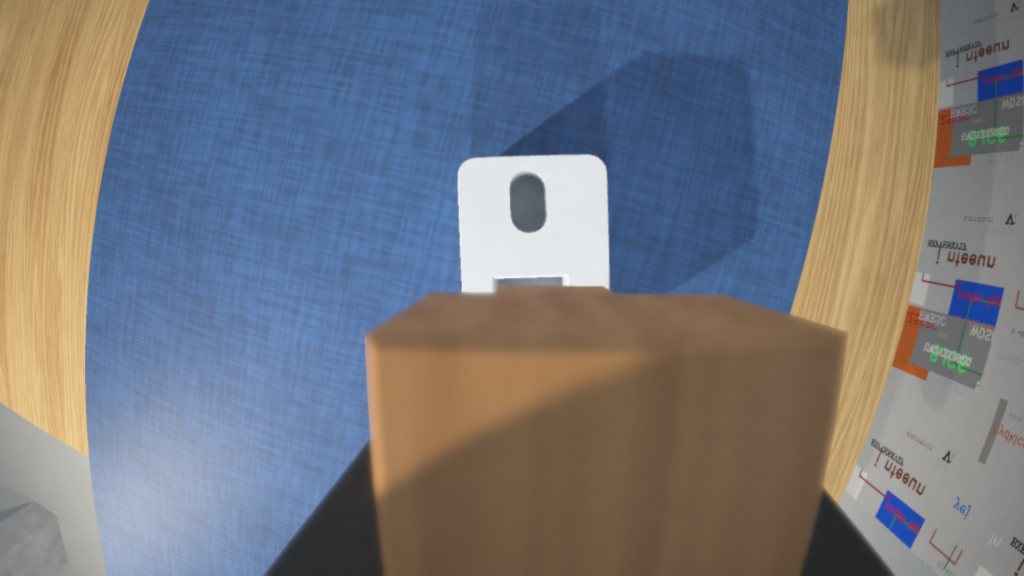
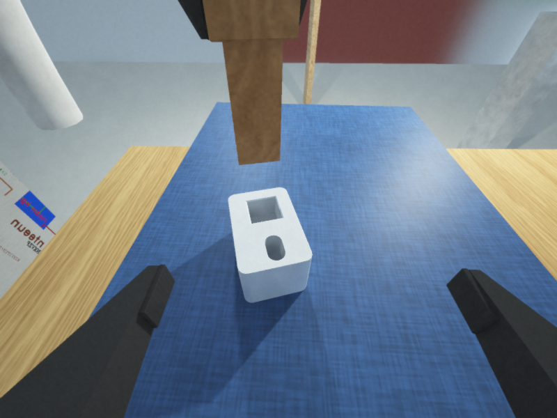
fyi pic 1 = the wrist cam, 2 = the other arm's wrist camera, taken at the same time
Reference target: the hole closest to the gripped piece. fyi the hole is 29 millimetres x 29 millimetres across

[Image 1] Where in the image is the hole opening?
(531, 313)
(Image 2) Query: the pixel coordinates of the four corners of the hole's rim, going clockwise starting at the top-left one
(246, 201), (275, 196), (282, 217), (251, 223)
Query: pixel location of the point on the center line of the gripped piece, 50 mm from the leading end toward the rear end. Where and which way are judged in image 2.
(252, 77)
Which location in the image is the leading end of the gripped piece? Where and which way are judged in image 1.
(550, 336)
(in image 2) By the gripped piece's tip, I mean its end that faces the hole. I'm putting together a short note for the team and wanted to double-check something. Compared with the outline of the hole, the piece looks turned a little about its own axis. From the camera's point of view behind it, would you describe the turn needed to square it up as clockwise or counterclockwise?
Counterclockwise
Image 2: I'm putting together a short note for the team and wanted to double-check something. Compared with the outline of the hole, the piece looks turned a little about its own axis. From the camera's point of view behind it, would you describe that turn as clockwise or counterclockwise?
Clockwise
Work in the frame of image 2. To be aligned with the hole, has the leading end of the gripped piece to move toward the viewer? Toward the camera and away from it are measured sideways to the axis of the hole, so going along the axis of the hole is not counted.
No
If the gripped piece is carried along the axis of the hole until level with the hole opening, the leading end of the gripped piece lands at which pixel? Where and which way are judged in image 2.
(261, 213)
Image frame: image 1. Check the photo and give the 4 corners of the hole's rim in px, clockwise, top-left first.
(494, 278), (566, 276), (567, 346), (497, 348)
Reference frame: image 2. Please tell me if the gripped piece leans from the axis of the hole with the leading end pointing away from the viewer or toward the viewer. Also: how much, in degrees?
Away, 2°
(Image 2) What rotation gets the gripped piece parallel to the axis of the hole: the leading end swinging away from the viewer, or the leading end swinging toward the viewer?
Toward
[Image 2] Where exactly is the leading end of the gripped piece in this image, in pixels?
(256, 152)
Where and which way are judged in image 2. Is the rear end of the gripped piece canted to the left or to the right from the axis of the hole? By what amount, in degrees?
Right, 1°
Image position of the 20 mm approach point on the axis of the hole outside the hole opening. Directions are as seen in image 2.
(263, 193)
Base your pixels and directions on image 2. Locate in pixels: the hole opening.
(264, 209)
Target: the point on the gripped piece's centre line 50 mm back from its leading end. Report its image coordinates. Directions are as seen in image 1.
(564, 388)
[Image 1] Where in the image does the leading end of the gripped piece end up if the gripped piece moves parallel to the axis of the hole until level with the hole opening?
(540, 299)
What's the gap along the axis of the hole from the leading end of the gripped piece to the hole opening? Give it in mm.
66 mm
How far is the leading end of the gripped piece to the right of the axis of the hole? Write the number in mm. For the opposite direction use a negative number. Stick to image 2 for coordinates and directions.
-3
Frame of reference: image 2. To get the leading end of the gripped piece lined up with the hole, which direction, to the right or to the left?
Right
